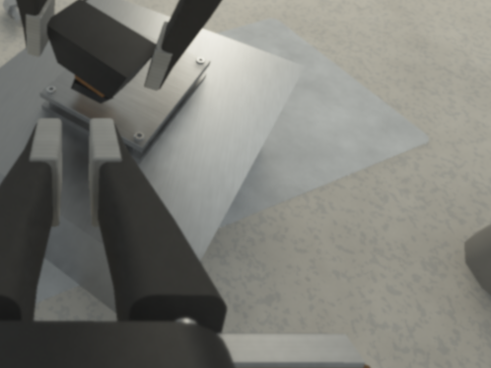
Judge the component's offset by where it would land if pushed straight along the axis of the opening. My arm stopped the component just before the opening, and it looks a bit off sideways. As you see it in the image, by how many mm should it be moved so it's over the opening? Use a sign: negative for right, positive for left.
+2 mm

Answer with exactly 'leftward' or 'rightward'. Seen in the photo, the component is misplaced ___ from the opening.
rightward

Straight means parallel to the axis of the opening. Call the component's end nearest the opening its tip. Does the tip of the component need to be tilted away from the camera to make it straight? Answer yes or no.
no

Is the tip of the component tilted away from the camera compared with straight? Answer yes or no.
yes

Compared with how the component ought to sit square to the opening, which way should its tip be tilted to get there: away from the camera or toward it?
Toward it

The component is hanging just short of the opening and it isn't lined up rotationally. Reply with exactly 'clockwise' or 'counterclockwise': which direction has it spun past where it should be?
clockwise

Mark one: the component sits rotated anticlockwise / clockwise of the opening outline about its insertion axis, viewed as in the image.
clockwise

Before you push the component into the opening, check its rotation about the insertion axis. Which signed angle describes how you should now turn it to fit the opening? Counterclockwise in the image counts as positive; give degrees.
+3.4°

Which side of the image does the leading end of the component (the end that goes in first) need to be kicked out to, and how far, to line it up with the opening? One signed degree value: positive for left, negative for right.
-6.4°

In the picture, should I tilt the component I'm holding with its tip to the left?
No

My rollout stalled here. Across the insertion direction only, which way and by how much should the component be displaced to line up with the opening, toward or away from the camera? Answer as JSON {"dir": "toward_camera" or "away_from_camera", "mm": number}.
{"dir": "away_from_camera", "mm": 1}

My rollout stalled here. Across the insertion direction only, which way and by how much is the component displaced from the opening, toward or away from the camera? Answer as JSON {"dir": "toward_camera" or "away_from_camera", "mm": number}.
{"dir": "toward_camera", "mm": 1}
